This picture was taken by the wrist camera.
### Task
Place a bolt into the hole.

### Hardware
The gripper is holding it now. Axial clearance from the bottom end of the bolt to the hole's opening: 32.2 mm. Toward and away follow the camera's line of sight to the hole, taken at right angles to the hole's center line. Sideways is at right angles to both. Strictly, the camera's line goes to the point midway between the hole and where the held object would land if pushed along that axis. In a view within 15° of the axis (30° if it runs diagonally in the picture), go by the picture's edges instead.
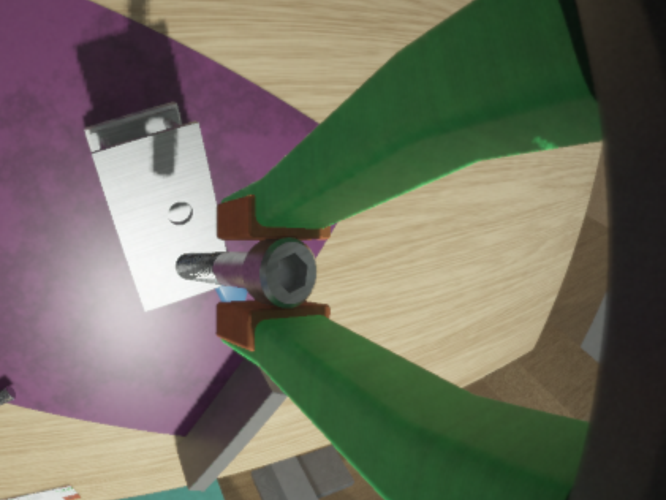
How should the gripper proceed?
Swing the bolt's back end 18 degrees left and 21 degrees farther from the camera, pivoting on its tip. Move the bolt 7.6 mm right and 4.2 mm closer to the camera. Then slide it straight in.
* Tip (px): (187, 266)
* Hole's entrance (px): (180, 213)
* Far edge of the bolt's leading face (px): (194, 276)
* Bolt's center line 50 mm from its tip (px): (256, 270)
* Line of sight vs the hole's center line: 26 degrees
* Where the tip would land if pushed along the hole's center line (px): (169, 230)
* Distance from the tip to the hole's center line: 8.7 mm
